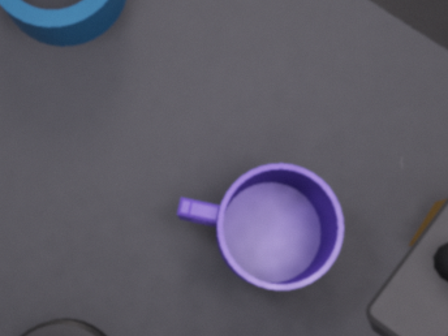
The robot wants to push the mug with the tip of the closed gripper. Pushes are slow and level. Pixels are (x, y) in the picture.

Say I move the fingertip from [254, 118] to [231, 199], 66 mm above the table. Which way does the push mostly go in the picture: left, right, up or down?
down

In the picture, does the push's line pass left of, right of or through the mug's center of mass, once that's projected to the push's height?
Left of it

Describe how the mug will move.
It slides, and turns counterclockwise by about 25° (seen from above).
